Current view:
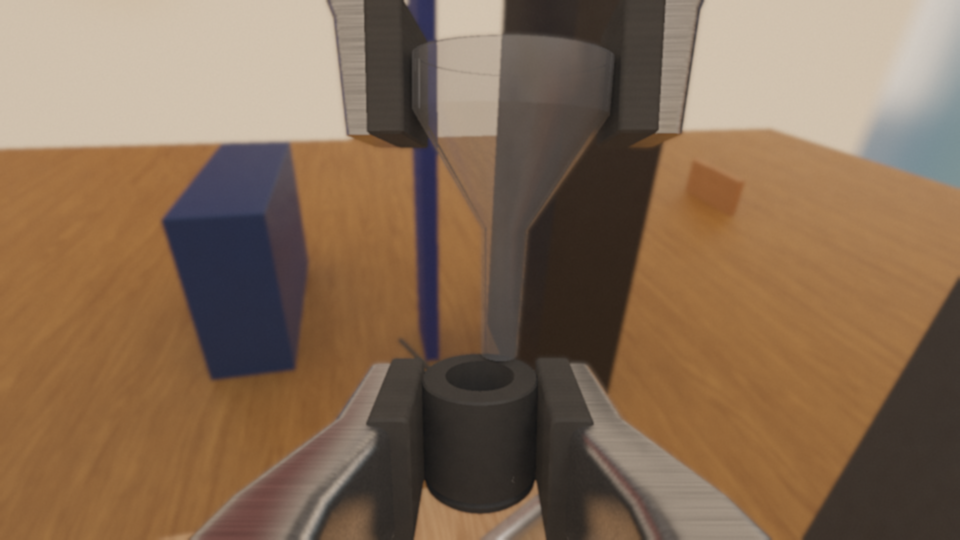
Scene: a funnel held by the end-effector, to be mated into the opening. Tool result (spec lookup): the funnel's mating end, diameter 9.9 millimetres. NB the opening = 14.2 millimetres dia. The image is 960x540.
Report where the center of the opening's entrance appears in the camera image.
[480, 375]

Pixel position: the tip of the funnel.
[499, 354]

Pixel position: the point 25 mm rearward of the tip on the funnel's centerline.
[504, 244]

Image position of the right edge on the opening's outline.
[514, 375]

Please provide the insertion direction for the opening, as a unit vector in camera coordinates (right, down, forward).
[0.00, 0.98, 0.22]

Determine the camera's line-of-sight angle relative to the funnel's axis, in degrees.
67.4

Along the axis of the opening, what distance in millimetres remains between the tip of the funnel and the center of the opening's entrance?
0.3 mm

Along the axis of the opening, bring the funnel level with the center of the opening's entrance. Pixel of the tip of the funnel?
[499, 355]

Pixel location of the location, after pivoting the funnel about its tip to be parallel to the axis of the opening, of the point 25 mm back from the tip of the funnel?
[500, 244]

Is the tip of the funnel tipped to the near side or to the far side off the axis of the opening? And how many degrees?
0.1° to the far side

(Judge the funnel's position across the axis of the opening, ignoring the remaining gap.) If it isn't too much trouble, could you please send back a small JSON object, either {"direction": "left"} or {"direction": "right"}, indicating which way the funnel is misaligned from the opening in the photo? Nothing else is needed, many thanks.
{"direction": "right"}

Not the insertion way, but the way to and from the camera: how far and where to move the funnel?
10.5 mm closer to the camera

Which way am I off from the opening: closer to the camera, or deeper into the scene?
Deeper into the scene.

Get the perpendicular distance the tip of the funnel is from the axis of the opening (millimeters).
11.2
